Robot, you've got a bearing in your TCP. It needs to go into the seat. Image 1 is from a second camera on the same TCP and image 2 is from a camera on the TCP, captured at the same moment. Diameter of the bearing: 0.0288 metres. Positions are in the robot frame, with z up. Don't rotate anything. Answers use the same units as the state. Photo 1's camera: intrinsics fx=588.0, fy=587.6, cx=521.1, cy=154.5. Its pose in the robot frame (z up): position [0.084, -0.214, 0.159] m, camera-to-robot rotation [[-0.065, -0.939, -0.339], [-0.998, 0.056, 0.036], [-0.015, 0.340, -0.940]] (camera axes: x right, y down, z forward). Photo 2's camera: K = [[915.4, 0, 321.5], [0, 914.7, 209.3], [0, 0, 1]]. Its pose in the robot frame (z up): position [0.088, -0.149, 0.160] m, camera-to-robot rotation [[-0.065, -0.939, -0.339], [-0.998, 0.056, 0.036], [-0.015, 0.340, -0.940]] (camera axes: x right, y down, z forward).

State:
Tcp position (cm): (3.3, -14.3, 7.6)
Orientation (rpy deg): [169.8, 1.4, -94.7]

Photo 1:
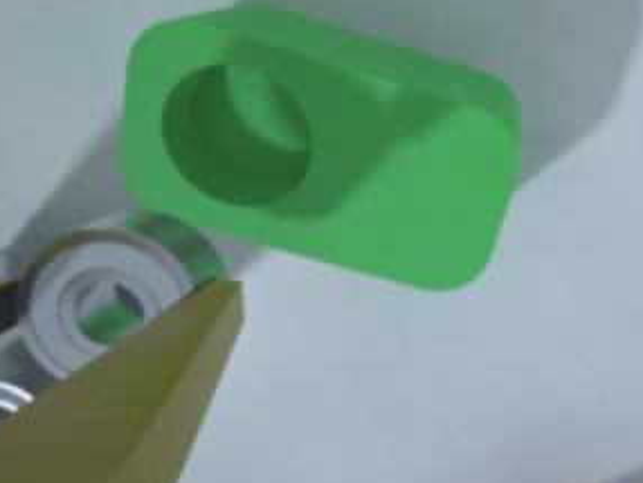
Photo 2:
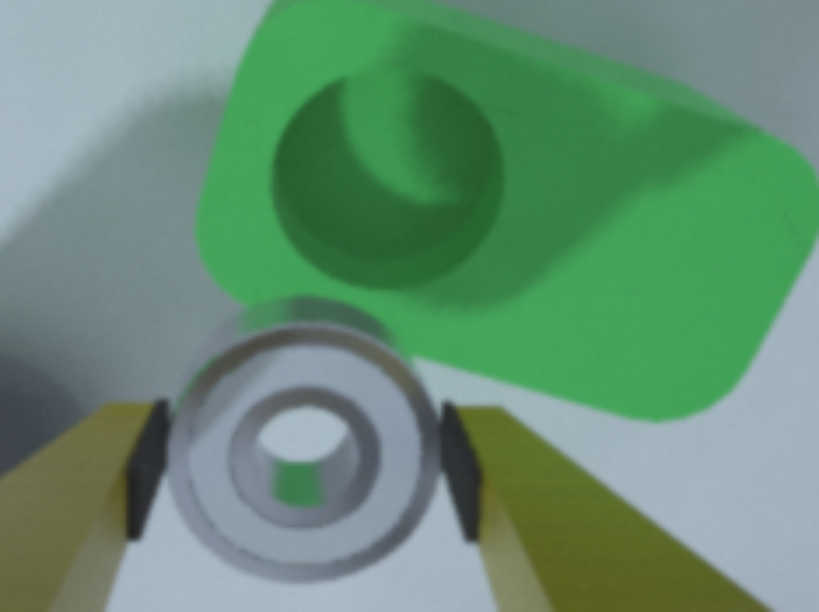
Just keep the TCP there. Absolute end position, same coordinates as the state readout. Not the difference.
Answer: (3.3, -14.3, 7.6)
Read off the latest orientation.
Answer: [169.8, 1.4, -94.7]
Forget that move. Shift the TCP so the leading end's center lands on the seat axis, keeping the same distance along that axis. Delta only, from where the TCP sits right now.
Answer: (2.1, -1.2, 0.0)
